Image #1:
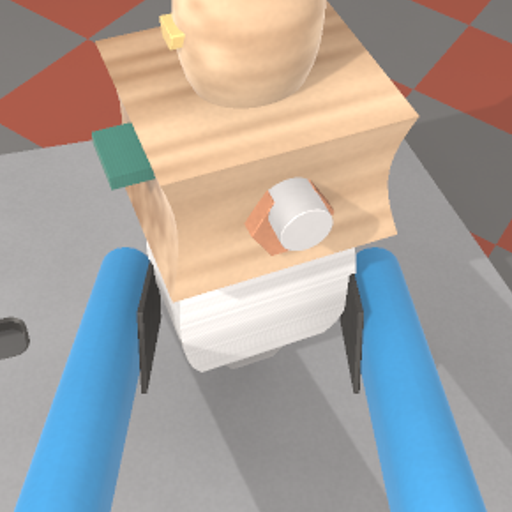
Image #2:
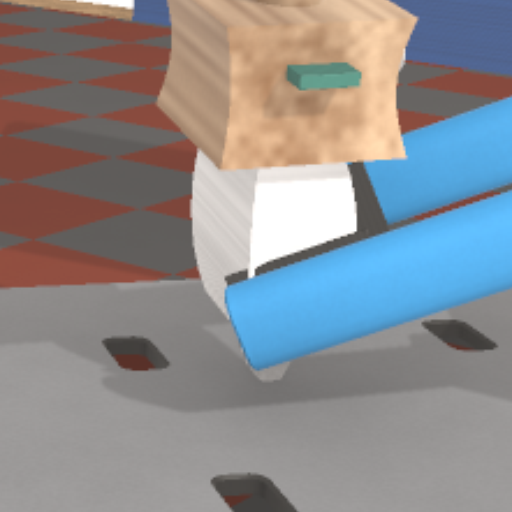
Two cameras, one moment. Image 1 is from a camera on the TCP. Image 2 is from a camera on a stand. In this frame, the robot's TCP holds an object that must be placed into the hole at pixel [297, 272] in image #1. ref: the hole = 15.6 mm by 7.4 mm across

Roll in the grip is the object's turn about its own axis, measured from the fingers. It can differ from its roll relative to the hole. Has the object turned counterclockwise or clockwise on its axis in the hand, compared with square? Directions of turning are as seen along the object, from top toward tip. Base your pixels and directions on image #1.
counterclockwise
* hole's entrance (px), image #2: [135, 353]
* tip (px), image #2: [262, 368]
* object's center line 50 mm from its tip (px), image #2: [280, 61]
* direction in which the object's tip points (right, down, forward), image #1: [0.00, 0.68, 0.73]
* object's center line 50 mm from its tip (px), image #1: [249, 138]
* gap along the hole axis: 2.0 mm

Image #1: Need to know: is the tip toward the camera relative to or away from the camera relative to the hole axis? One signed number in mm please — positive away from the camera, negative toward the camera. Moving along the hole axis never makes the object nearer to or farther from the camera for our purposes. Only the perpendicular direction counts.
-22.2
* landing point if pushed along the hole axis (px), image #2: [261, 380]

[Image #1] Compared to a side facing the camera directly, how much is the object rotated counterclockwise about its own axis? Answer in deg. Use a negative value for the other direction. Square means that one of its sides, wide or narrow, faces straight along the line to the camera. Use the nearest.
+21
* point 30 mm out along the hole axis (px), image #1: [324, 157]
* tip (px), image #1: [249, 353]
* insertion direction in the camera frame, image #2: [-0.03, 0.98, 0.21]

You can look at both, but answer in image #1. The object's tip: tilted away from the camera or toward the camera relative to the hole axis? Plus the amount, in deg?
away, 2°

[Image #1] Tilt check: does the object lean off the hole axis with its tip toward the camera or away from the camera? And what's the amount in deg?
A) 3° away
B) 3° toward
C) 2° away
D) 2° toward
C
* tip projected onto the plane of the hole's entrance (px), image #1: [248, 360]
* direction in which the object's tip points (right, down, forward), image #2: [-0.02, 0.95, 0.32]
